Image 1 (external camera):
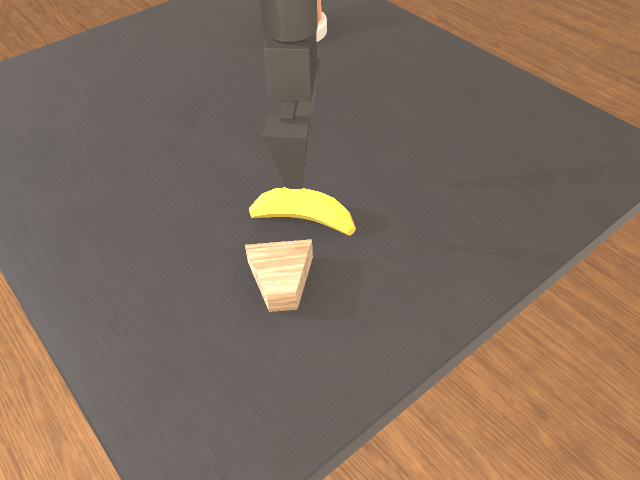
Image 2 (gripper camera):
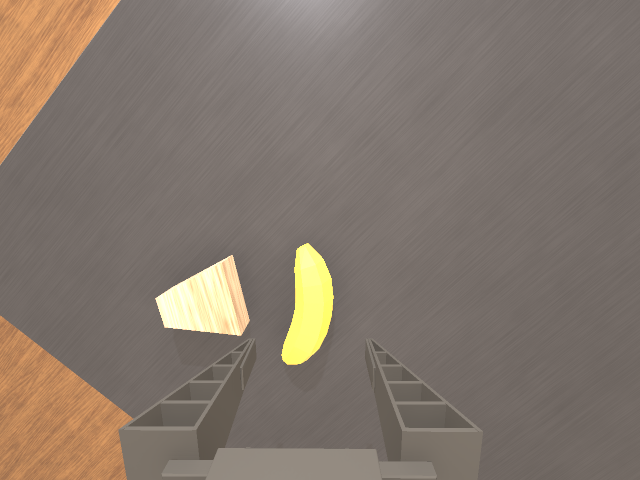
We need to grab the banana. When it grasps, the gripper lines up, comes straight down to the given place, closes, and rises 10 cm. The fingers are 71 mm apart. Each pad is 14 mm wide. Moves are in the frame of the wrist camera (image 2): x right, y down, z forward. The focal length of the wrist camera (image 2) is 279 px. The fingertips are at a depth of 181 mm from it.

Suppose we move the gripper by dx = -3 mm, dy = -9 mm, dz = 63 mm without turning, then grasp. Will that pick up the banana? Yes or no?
Yes

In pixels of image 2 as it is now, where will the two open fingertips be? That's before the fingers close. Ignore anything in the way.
[268, 310] and [349, 310]

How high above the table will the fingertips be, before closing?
9 mm

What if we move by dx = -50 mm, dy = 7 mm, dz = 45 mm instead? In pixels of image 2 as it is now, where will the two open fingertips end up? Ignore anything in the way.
[207, 334] and [294, 334]

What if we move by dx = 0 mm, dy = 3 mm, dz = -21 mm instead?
[247, 367] and [371, 367]

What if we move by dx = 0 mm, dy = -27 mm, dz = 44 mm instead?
[268, 293] and [356, 293]

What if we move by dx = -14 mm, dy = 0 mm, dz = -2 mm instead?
[233, 349] and [343, 349]
